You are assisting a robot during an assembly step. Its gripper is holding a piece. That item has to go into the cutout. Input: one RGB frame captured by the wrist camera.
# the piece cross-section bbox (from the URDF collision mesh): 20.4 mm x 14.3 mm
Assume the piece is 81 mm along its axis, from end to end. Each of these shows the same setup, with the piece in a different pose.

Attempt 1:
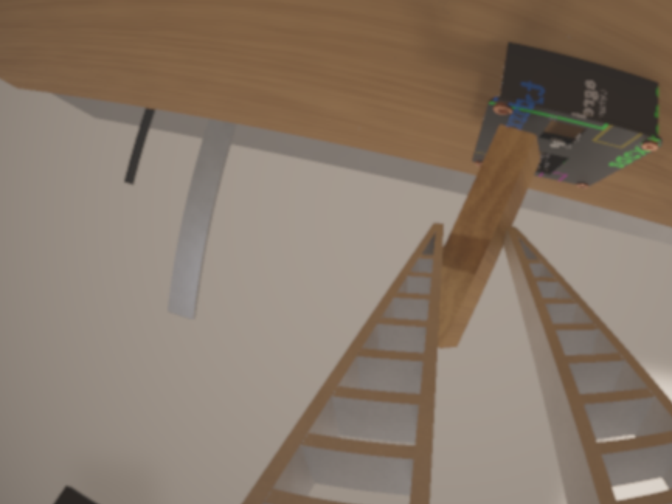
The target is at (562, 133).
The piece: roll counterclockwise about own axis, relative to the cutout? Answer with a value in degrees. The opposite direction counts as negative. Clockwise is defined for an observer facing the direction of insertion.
20
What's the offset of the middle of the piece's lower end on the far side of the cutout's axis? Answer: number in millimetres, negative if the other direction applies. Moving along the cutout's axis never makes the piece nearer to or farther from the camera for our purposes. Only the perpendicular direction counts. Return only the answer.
-4.1
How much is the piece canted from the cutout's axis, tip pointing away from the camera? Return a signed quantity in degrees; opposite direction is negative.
5
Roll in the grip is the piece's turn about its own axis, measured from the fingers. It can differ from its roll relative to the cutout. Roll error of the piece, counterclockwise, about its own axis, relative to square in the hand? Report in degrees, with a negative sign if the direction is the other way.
20
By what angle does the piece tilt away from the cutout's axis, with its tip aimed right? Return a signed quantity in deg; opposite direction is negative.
13
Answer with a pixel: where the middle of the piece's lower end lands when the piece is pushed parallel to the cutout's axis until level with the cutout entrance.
(523, 124)

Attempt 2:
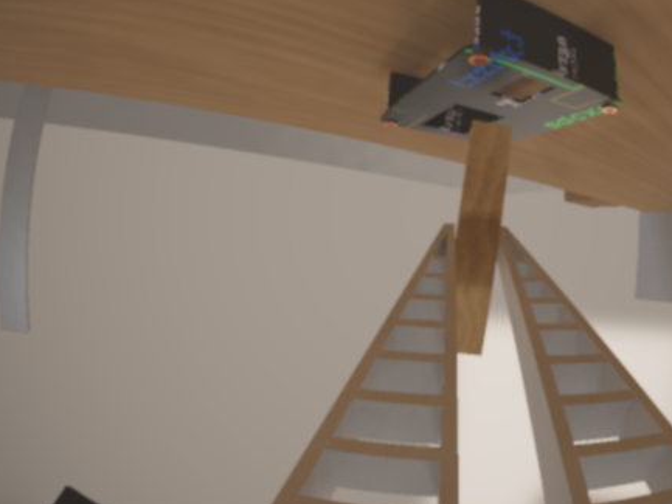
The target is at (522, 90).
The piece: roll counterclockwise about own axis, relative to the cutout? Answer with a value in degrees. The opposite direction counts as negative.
27
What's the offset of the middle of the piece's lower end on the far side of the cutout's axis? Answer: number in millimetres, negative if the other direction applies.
12.2
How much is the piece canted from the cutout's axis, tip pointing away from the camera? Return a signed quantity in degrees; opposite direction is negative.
3
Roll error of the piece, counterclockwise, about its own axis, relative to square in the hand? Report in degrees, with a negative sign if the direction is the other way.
0
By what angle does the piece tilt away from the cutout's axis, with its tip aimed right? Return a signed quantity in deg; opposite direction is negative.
4
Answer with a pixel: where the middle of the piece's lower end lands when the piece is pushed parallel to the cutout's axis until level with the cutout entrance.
(490, 101)

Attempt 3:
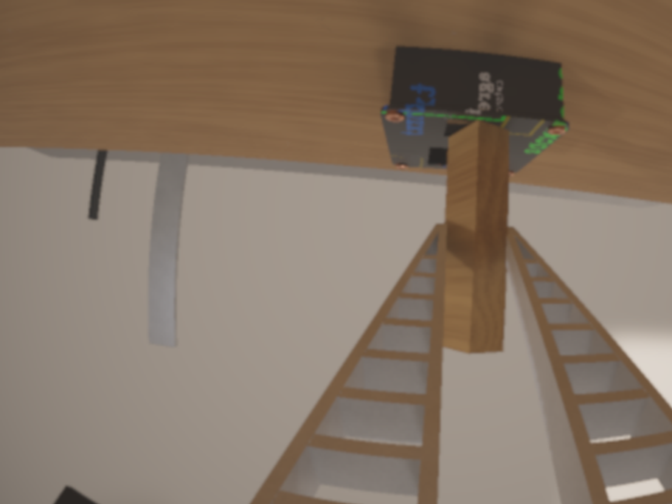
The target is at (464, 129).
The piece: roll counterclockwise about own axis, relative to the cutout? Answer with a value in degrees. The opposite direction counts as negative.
-26
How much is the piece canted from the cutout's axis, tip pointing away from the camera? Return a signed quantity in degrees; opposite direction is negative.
6
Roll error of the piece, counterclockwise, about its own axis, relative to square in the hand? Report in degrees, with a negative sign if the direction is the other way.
-30
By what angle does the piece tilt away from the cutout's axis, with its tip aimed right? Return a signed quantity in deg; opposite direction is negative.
0
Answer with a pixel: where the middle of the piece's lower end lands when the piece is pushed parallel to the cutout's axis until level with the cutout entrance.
(478, 130)

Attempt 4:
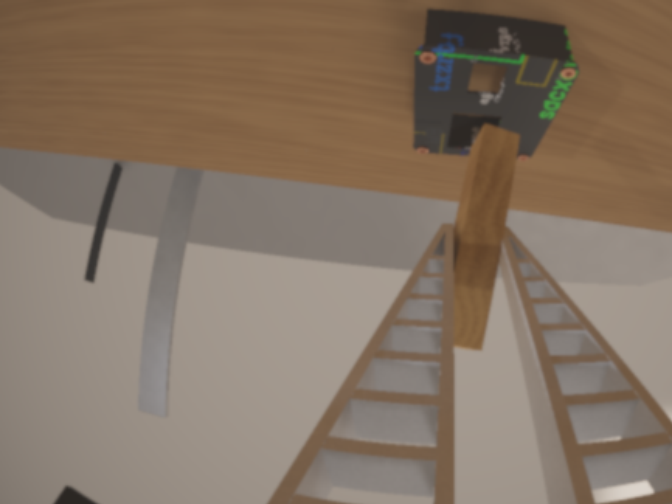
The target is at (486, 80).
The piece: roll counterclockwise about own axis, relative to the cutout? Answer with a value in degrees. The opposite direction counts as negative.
-7
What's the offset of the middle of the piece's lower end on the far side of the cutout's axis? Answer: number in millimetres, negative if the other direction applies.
2.4
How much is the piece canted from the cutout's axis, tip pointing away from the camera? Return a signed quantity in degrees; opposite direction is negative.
2
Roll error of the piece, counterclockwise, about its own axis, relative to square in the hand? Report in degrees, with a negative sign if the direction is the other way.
-11
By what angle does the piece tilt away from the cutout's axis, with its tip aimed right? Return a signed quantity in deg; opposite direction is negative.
10
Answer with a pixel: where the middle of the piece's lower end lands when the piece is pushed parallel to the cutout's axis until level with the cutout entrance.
(492, 83)

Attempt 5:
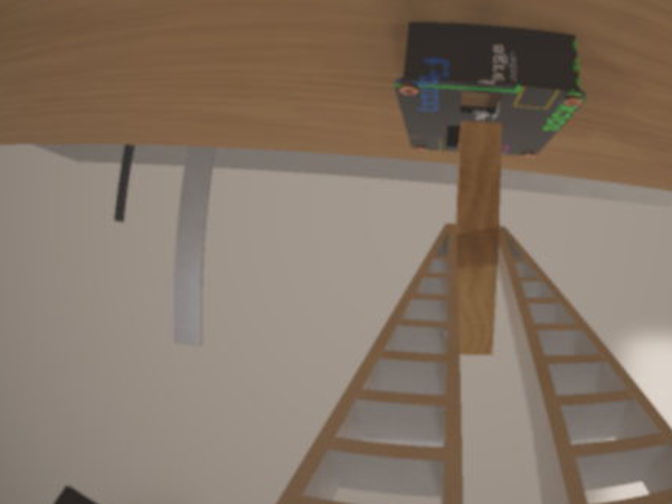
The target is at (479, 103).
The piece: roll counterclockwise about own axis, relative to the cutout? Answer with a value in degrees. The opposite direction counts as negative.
0
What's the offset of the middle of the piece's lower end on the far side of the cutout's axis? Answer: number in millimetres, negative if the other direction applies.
0.0
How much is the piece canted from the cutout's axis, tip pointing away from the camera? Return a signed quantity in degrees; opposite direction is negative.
0
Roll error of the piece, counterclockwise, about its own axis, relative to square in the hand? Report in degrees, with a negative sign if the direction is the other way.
0
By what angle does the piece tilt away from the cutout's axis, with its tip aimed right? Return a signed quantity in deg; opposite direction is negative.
0
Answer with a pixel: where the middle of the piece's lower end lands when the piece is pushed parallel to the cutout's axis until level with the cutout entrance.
(479, 103)

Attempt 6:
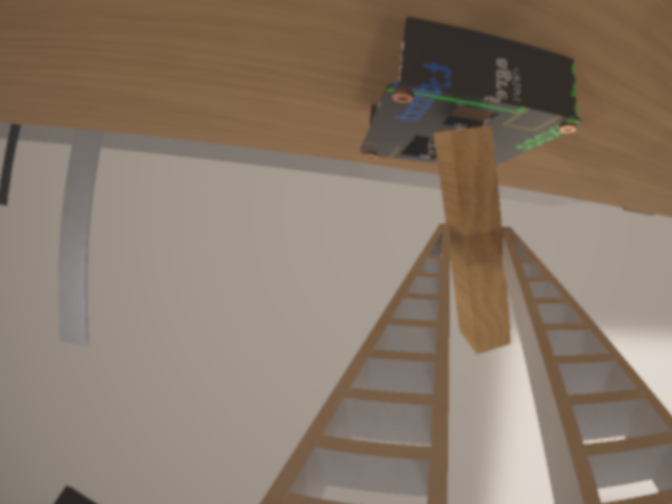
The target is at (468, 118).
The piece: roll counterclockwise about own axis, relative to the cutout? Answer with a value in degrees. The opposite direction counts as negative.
2
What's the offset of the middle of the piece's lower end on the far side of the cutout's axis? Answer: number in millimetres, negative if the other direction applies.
-1.8
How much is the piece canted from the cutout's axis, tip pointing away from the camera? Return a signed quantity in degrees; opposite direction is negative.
-19
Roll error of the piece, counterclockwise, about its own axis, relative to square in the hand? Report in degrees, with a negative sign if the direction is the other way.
-17
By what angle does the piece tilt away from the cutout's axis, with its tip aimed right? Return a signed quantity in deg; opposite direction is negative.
-9
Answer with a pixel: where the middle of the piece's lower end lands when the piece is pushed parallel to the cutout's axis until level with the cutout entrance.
(461, 116)

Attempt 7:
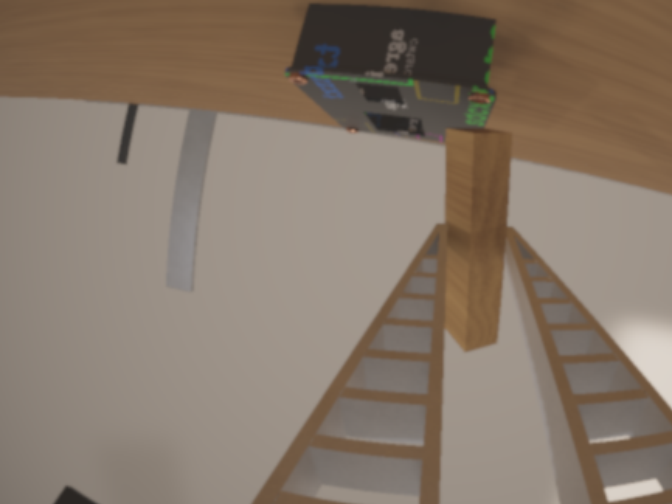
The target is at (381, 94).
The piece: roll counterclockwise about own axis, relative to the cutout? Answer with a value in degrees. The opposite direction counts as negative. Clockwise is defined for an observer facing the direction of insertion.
-26
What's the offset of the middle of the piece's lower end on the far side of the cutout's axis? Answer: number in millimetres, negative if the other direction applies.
-3.3
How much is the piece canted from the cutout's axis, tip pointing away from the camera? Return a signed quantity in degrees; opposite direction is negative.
-17
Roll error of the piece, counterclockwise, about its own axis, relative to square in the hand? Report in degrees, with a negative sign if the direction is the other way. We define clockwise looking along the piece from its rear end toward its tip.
-25
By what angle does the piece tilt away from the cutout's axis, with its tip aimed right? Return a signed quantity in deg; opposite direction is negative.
-9
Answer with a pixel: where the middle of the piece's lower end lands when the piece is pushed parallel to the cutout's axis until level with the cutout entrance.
(480, 107)

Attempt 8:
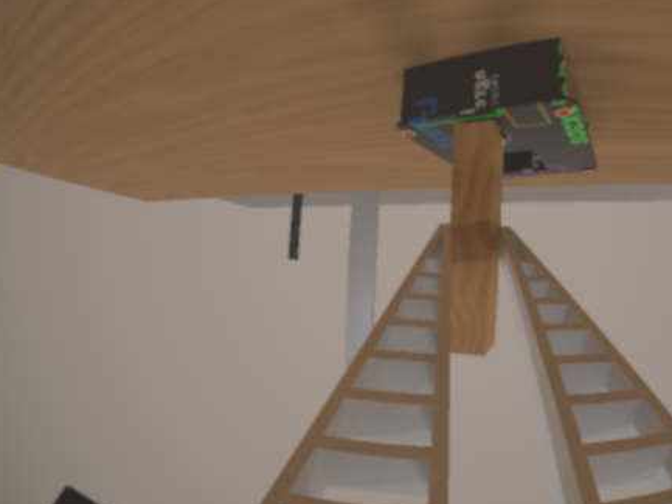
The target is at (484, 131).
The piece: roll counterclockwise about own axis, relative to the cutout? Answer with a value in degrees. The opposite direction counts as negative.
-9
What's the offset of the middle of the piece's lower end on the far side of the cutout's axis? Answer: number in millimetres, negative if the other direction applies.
-3.6
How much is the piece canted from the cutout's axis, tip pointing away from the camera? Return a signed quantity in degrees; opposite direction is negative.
-3
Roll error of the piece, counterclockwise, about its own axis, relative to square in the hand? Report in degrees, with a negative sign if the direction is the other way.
18
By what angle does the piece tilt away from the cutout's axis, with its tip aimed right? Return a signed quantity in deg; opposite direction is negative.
1
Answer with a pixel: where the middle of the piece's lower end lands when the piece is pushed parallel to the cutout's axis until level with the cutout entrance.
(480, 128)
